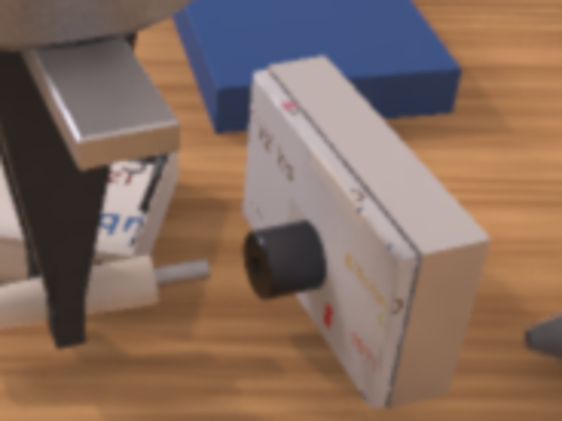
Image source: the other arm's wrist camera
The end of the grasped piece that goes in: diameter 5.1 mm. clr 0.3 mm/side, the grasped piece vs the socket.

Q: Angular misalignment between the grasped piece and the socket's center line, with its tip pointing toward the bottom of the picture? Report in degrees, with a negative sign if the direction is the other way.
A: 2

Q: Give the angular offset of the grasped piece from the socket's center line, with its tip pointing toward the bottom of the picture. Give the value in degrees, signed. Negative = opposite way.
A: 2

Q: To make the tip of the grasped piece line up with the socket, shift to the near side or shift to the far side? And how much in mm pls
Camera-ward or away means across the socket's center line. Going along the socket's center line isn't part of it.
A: Can't tell exactly from this view: probably between 6 mm to the near side and 4 mm to the far side. A closer look or another angle would help.

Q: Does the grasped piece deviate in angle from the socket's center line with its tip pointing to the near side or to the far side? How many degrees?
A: near side, 9°

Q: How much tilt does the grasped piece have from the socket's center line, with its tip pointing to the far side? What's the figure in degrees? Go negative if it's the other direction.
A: -9

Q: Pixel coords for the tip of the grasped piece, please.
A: [207, 268]

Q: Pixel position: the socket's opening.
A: [256, 266]

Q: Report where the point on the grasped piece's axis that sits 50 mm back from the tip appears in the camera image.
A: [11, 305]

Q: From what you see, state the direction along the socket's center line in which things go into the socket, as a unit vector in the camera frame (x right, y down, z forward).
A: [0.95, -0.21, 0.24]

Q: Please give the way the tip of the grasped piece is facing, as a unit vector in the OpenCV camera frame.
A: [0.98, -0.19, 0.09]

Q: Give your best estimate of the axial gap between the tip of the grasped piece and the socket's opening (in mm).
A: 12 mm

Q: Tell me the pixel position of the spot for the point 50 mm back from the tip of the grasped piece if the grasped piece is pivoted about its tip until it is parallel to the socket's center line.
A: [14, 311]

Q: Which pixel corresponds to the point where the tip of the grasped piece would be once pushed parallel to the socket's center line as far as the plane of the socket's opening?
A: [251, 259]
